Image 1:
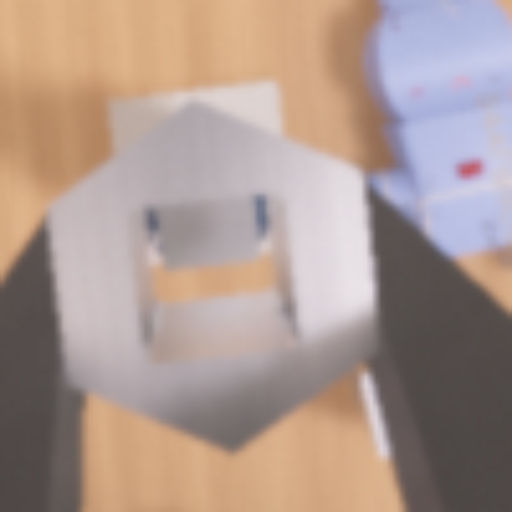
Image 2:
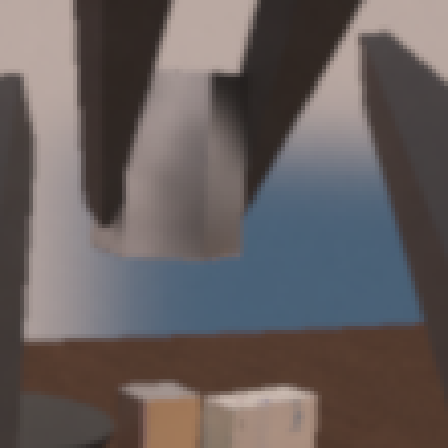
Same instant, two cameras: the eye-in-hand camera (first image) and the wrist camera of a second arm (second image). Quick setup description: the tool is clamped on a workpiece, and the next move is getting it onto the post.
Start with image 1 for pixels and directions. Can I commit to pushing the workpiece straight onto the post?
Yes. It's lined up and straight, so slide it straight on.
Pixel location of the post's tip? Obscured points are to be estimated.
(206, 217)
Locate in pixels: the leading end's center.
(208, 238)
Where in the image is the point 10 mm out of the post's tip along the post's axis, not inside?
(207, 223)
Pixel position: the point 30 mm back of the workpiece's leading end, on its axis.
(212, 271)
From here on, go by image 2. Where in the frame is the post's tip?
(159, 391)
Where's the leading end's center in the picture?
(165, 250)
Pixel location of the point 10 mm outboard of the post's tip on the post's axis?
(161, 342)
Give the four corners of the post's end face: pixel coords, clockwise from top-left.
(116, 386), (172, 382), (202, 396), (145, 400)
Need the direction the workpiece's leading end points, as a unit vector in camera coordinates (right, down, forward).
[-0.04, 1.00, 0.04]
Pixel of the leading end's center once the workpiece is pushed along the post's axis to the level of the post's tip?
(159, 391)
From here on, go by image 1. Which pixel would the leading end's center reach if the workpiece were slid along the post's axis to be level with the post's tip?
(206, 217)
